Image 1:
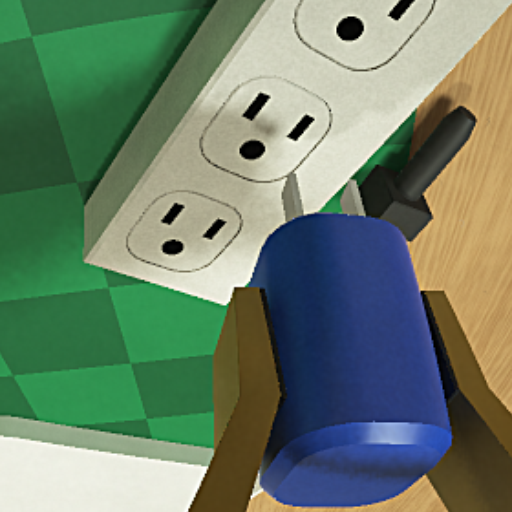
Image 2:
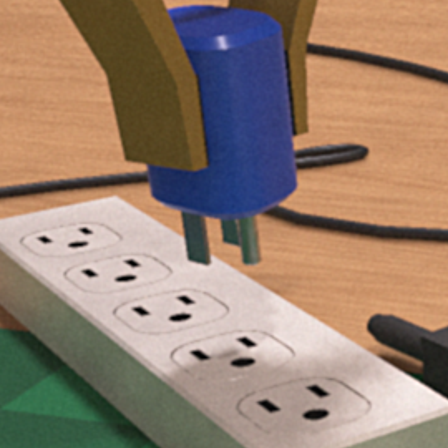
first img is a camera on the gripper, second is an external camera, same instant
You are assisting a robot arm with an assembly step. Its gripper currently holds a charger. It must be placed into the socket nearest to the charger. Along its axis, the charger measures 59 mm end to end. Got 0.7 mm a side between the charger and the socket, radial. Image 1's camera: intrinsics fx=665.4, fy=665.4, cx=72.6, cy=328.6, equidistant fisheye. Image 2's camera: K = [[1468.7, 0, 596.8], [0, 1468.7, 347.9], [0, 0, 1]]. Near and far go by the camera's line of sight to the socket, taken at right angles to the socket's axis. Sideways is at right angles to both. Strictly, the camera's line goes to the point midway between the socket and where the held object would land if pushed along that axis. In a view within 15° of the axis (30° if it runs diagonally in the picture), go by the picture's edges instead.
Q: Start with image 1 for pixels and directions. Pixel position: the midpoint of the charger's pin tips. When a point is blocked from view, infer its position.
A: (311, 203)

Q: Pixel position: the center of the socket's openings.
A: (266, 132)

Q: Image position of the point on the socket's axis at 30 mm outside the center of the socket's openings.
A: (293, 226)

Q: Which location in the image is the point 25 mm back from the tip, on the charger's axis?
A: (330, 303)

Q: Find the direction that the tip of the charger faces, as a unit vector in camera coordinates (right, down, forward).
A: [0.07, -0.84, 0.54]

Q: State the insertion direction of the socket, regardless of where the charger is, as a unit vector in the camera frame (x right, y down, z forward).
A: [0.02, -0.82, 0.58]

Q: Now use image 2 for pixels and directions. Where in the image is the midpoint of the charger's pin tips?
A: (233, 258)

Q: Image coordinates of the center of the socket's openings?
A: (232, 354)

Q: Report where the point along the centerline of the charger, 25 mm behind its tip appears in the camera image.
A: (221, 161)

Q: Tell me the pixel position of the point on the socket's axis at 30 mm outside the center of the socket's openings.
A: (218, 240)

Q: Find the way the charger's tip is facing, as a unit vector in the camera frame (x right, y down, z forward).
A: [0.00, 0.89, 0.46]

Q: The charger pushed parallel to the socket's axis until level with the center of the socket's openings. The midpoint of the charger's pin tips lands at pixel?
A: (244, 346)

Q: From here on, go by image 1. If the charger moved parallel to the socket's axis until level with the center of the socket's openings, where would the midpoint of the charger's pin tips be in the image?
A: (288, 131)

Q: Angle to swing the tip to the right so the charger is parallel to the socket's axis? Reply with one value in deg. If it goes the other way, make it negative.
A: -3.9

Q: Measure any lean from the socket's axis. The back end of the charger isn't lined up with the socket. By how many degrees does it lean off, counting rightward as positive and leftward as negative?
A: -3.9°

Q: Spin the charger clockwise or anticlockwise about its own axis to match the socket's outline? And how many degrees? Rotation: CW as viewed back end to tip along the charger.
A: 23.4 deg clockwise

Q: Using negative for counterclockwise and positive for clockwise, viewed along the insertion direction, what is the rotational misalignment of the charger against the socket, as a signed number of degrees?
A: -23.4°

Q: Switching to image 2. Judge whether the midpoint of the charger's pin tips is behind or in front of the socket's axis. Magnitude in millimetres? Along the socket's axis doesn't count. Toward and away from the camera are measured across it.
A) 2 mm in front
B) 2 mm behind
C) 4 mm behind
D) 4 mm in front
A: C
